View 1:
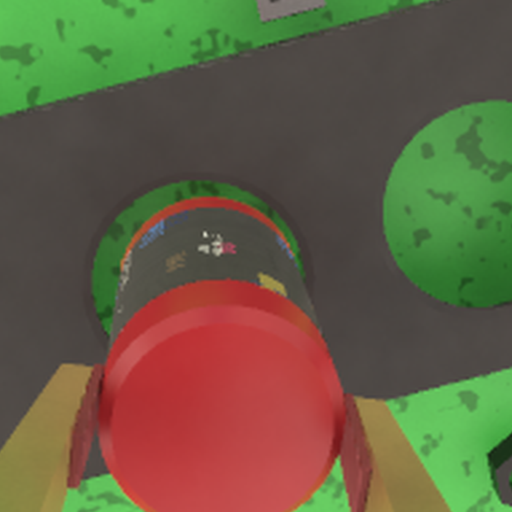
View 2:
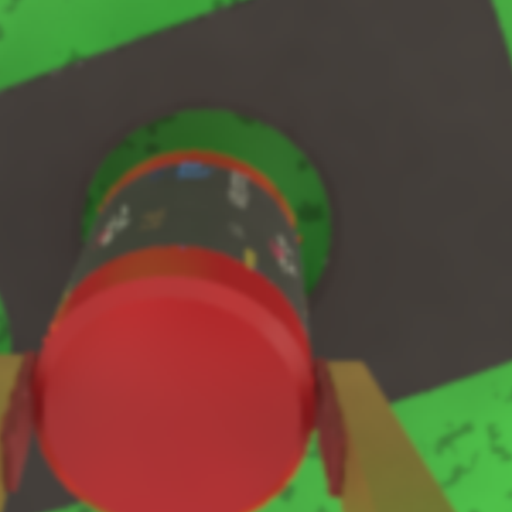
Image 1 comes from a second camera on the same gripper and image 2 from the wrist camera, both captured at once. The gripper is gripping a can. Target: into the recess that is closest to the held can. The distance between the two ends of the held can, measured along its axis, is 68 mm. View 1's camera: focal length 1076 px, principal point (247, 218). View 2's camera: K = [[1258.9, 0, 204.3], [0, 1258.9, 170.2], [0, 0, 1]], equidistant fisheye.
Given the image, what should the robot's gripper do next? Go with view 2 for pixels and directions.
It's lined up and straight, so guide it straight in.
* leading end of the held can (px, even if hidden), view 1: (208, 280)
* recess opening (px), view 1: (198, 285)
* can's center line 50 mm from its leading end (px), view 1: (218, 378)
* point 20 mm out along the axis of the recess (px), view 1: (199, 319)
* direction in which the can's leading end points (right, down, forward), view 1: [-0.07, -0.26, 0.96]
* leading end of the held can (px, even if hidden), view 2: (195, 248)
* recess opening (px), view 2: (206, 233)
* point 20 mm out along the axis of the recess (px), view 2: (203, 270)
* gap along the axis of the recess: 2.3 mm
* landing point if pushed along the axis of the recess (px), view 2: (195, 244)
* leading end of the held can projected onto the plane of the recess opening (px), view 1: (208, 277)
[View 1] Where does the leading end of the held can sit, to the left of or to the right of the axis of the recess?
right
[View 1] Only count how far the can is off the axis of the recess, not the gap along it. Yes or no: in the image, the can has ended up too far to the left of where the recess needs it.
No
